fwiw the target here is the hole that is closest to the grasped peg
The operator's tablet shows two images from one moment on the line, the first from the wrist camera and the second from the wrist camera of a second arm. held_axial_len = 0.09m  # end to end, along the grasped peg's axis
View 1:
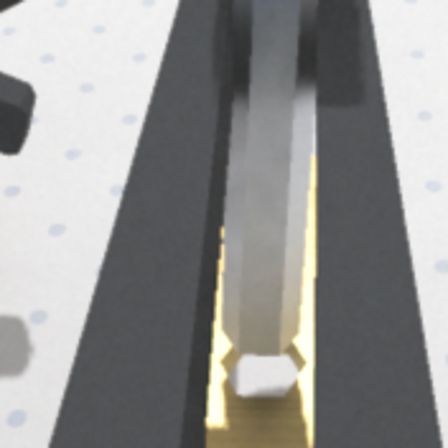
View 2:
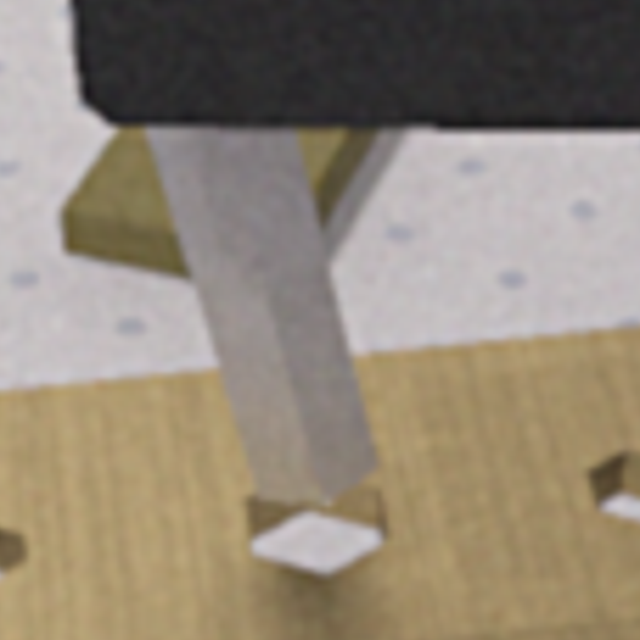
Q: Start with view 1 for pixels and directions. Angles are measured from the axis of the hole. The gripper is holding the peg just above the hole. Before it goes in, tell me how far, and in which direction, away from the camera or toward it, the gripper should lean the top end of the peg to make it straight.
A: 11 degrees, toward the camera
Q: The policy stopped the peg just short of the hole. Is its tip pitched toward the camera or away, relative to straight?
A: Its tip is pitched toward the camera.
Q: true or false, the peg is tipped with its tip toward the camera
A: true
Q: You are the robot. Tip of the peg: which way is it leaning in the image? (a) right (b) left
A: b
